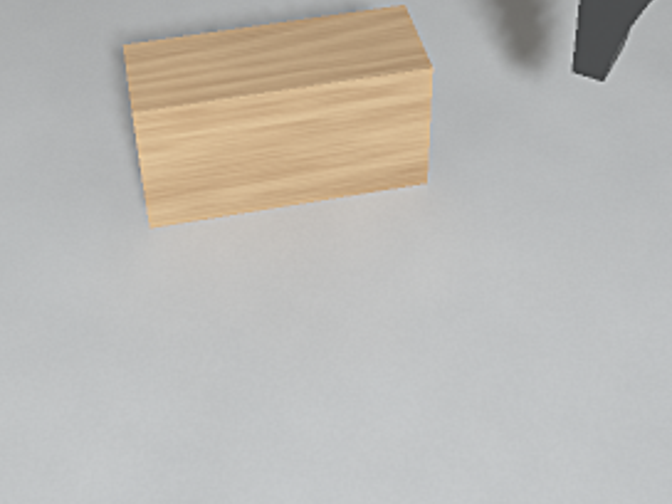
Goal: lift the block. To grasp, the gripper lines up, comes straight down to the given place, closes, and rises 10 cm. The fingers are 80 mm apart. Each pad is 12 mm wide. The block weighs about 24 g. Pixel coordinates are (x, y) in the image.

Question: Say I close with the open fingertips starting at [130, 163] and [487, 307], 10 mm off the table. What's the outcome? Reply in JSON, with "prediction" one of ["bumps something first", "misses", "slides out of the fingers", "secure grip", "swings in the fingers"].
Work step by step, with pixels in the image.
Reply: Way in: a finger hits the block at [126, 72].
Answer: {"prediction": "bumps something first"}
